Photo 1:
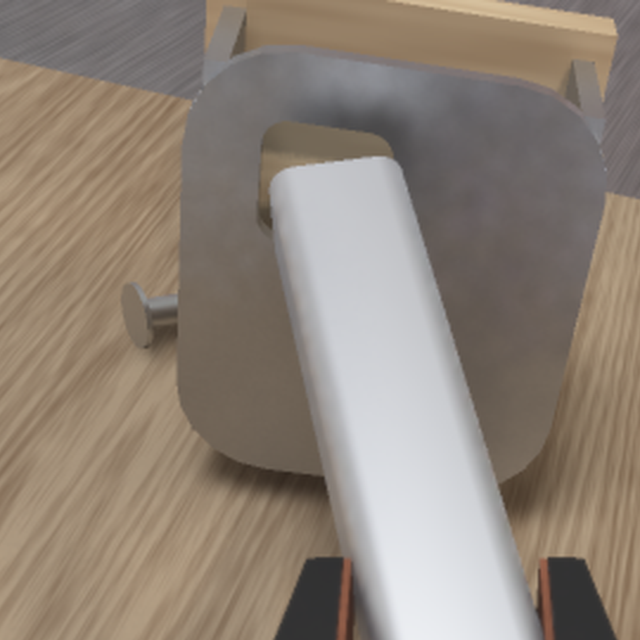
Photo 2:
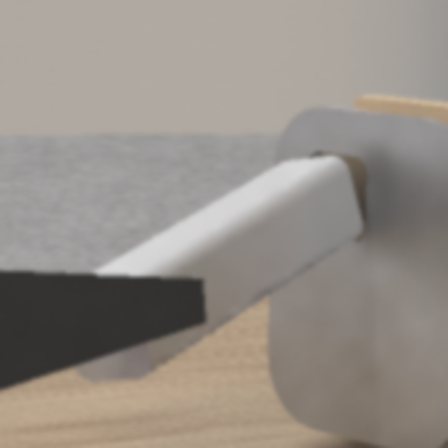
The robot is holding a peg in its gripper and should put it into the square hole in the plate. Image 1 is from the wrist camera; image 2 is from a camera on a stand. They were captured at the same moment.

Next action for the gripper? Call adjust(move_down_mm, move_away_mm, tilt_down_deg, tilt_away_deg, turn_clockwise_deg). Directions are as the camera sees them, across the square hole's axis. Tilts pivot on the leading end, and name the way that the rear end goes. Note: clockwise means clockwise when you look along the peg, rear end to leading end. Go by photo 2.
adjust(-0.3, 2.1, -16, 13, 9)

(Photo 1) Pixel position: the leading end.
[337, 214]

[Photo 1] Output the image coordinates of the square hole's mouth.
[324, 189]

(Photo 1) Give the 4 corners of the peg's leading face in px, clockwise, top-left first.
[267, 170], [402, 153], [401, 253], [277, 271]

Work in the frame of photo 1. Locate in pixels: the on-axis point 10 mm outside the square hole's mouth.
[318, 225]

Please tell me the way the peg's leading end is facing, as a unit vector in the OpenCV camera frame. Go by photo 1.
[-0.22, -0.82, 0.53]

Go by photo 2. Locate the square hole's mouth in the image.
[336, 197]

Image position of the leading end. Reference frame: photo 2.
[319, 200]

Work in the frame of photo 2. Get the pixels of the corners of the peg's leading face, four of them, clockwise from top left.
[273, 162], [345, 154], [366, 237], [294, 244]

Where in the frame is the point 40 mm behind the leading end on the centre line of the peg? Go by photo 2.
[202, 272]

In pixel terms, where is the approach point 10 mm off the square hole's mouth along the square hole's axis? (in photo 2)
[297, 200]

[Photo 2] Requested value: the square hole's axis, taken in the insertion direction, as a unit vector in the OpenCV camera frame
[0.66, -0.04, 0.75]

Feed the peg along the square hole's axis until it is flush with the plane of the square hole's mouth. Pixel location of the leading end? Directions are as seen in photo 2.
[343, 198]

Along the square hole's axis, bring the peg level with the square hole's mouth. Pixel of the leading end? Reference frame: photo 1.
[341, 191]

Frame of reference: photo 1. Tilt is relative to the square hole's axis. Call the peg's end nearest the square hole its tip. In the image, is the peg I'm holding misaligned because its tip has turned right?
No
